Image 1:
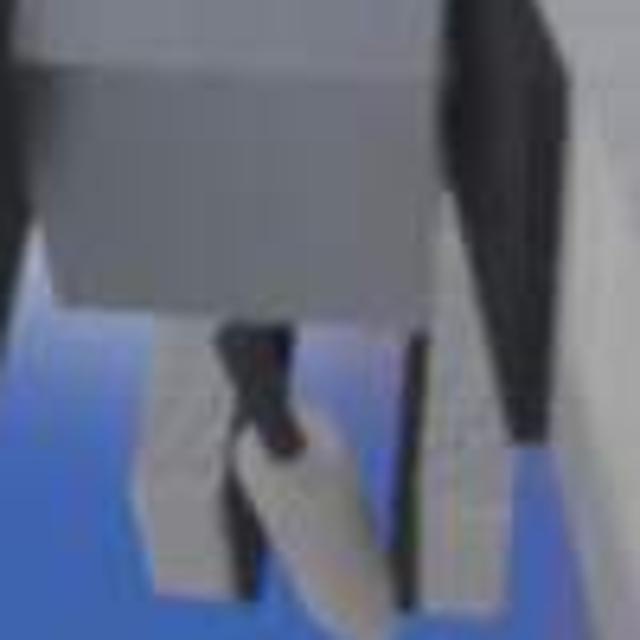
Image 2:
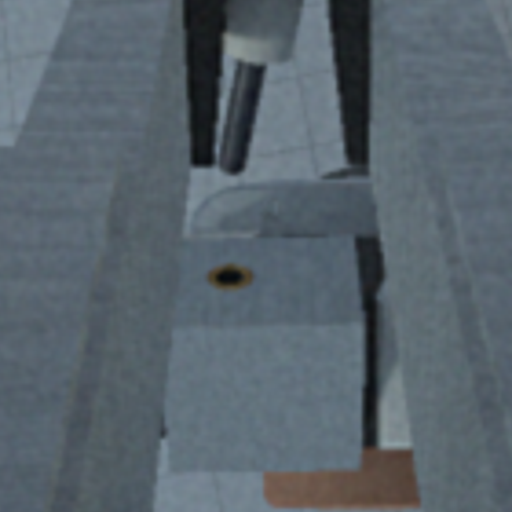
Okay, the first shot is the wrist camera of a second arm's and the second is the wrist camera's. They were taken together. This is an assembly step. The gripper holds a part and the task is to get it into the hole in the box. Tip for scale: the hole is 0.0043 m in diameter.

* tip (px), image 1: (232, 332)
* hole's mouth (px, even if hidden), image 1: (205, 206)
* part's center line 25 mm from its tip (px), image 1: (306, 489)
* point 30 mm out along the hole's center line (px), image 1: (233, 415)
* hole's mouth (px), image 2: (230, 277)
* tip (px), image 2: (230, 170)
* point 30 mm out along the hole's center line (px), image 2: (222, 87)
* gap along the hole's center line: 18.1 mm
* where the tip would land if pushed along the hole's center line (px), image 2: (235, 280)
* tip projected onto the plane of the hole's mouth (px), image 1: (215, 198)

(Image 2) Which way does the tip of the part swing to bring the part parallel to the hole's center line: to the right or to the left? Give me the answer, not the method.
right

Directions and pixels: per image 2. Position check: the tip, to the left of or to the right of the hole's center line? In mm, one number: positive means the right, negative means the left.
0.7
